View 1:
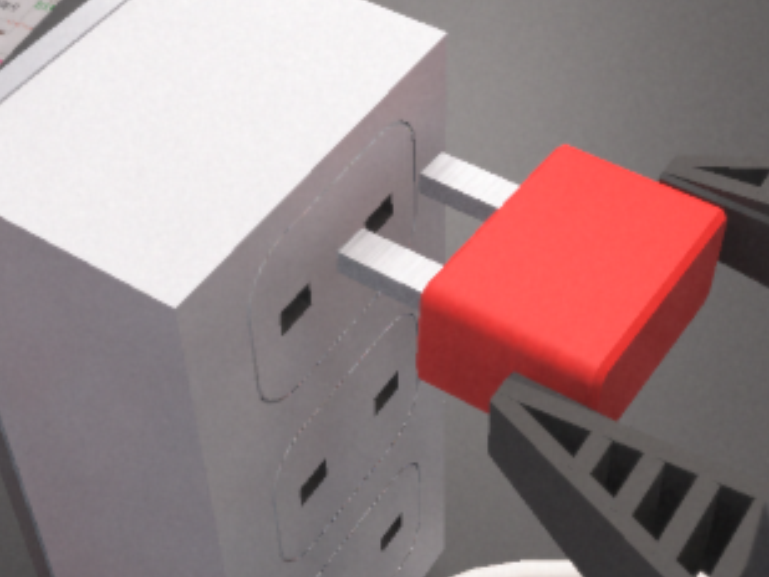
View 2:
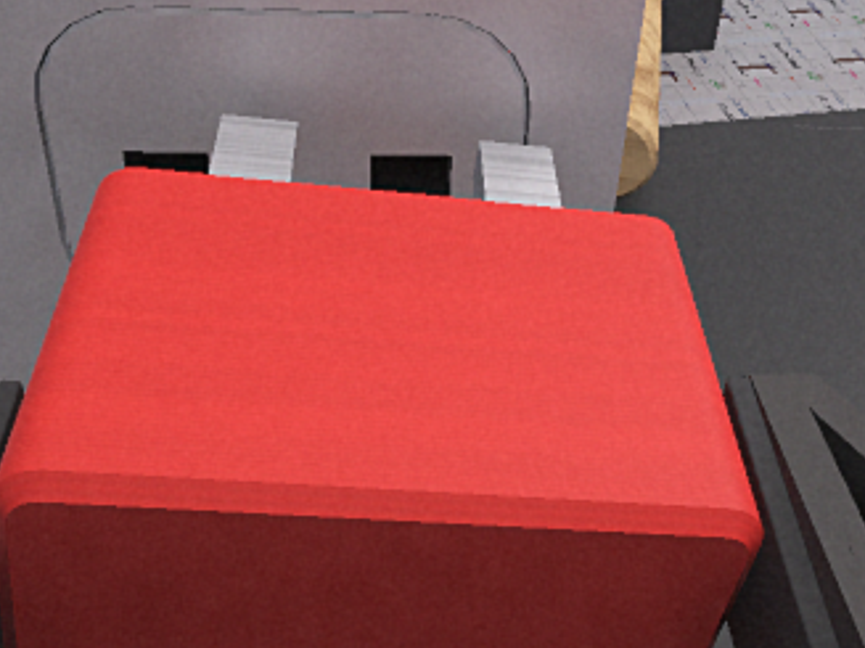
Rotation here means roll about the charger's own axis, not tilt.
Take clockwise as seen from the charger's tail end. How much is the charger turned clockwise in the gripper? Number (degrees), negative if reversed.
6
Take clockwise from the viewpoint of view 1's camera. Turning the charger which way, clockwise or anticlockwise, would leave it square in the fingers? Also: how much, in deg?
anticlockwise, 6°
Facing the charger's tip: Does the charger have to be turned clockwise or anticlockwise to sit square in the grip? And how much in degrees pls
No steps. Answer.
clockwise, 6°
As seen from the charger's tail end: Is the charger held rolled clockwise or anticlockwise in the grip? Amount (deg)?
clockwise, 6°
